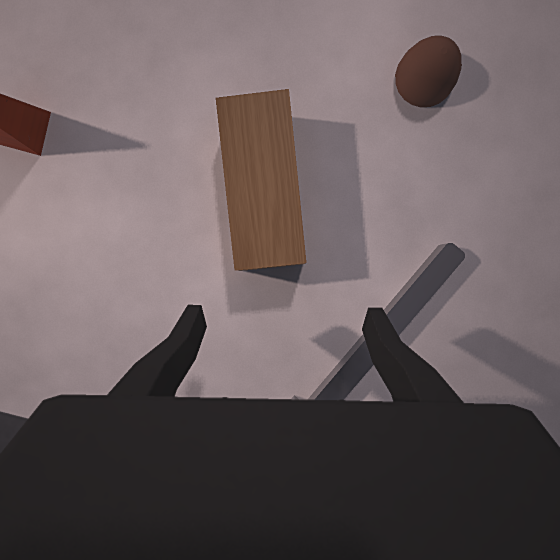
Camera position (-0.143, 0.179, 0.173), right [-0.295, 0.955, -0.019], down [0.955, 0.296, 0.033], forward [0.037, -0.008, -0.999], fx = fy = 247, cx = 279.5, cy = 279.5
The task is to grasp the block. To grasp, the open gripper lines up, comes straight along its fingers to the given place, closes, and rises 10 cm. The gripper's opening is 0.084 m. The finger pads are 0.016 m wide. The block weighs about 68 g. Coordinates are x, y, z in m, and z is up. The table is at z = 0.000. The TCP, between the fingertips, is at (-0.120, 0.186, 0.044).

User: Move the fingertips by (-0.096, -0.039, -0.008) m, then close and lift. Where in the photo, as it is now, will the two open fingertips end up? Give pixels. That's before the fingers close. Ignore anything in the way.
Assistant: (190, 126) and (345, 126)

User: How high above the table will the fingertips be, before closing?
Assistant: 0.036 m

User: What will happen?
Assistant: The fingers miss it, and close on air.
